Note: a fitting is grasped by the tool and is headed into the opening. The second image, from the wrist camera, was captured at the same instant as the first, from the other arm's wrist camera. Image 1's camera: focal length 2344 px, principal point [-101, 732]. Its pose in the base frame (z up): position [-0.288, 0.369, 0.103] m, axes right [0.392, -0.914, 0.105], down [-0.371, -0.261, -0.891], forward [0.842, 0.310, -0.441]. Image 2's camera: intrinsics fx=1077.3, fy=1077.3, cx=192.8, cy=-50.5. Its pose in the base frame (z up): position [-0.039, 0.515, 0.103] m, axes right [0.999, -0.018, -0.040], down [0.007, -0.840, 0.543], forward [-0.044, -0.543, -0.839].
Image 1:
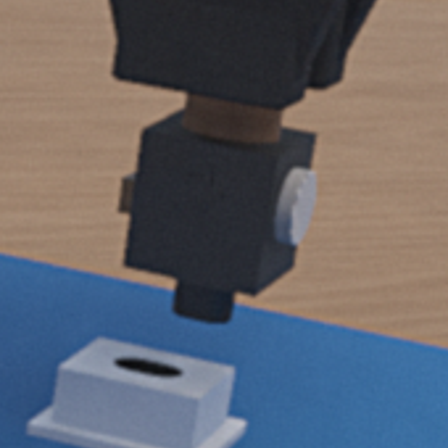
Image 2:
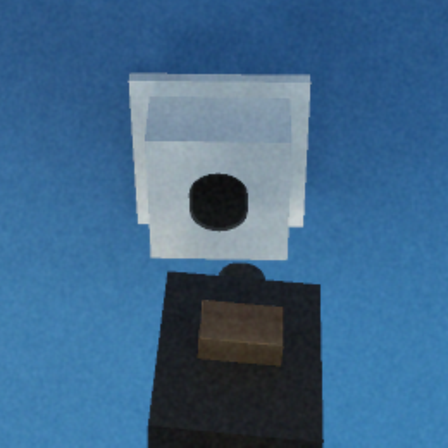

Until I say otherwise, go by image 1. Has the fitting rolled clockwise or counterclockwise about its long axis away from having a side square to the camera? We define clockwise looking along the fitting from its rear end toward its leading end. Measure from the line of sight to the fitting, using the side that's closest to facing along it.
Clockwise
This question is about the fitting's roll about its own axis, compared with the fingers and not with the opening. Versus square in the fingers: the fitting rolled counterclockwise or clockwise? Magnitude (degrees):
Clockwise, 3 degrees
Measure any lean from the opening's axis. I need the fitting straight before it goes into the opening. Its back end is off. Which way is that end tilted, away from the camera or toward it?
Toward the camera.
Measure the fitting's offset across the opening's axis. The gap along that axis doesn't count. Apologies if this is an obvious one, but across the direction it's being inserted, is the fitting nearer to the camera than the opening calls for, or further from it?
further
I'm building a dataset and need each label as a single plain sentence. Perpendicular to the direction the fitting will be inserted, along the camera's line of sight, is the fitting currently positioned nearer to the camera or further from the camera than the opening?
It is positioned further from the camera.
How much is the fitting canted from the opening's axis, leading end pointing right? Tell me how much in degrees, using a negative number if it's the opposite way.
1
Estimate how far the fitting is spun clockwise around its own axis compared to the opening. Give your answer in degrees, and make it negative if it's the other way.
3
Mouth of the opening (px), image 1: [148, 367]
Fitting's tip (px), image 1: [201, 315]
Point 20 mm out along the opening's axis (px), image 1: [176, 190]
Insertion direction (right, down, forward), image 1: [-0.11, 0.89, 0.44]
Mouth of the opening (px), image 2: [218, 202]
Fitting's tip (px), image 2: [241, 285]
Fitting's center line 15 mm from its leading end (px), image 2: [233, 427]
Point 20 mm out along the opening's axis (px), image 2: [213, 379]
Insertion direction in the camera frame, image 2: [0.04, -0.54, 0.84]
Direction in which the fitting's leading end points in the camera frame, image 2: [0.08, -0.54, 0.84]
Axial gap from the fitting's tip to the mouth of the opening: 6.4 mm
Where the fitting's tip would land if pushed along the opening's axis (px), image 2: [241, 234]
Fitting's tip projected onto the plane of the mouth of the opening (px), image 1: [192, 371]
